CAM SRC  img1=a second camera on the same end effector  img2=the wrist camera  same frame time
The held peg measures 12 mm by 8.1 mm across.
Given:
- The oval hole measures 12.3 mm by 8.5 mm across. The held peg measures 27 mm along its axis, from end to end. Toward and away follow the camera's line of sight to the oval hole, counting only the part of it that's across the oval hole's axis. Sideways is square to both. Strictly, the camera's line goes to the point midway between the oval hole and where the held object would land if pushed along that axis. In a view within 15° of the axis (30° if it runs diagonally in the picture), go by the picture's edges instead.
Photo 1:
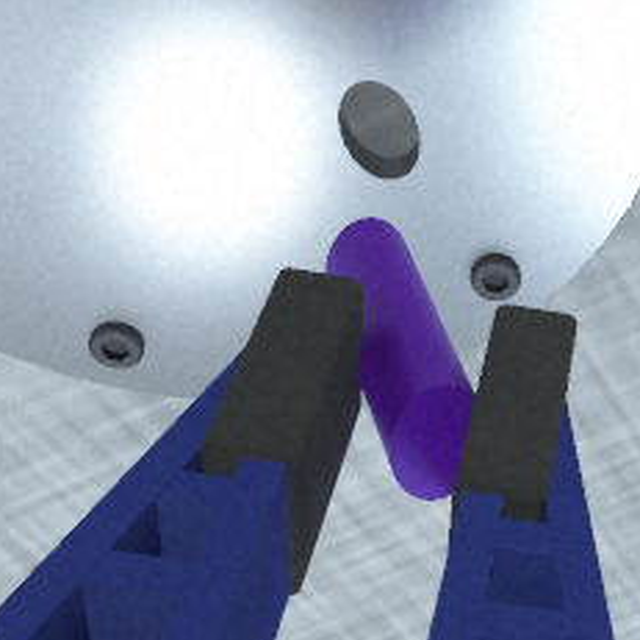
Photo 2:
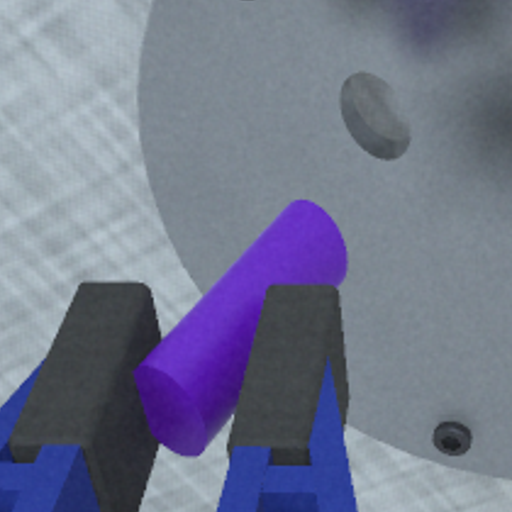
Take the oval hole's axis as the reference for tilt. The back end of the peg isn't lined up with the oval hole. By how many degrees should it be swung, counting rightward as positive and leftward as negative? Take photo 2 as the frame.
+11.7°
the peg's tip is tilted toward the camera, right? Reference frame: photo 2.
yes
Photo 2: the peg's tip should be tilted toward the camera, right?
no
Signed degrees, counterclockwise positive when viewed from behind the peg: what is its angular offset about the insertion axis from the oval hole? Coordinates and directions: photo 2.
-17.6
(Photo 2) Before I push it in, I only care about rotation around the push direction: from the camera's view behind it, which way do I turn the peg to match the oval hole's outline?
Counterclockwise
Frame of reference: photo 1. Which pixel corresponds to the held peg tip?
[368, 272]
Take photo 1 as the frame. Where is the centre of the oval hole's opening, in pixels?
[379, 131]
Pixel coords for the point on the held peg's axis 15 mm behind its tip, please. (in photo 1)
[404, 360]
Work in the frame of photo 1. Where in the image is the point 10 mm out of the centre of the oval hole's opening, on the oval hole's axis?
[375, 178]
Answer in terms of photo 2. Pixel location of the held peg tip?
[314, 245]
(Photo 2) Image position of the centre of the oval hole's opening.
[375, 117]
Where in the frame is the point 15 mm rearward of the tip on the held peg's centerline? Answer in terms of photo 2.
[239, 332]
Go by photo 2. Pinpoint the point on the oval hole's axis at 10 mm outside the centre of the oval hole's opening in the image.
[355, 159]
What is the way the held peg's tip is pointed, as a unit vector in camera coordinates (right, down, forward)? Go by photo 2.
[0.40, -0.67, 0.63]
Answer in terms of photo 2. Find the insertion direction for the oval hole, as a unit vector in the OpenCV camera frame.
[0.16, -0.68, 0.72]
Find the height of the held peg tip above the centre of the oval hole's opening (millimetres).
27.6 mm
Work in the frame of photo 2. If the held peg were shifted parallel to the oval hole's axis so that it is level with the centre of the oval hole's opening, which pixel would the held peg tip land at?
[375, 117]
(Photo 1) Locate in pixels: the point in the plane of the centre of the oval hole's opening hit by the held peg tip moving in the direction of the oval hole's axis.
[379, 131]
